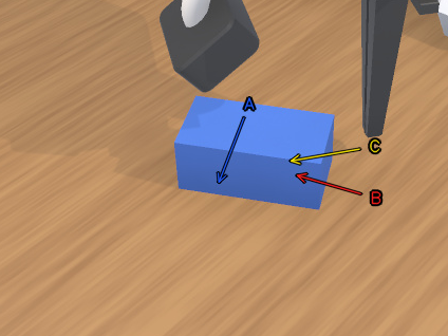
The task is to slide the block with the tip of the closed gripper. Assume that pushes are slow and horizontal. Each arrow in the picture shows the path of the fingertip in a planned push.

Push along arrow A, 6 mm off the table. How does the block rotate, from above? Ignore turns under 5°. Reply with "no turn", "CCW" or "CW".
CCW
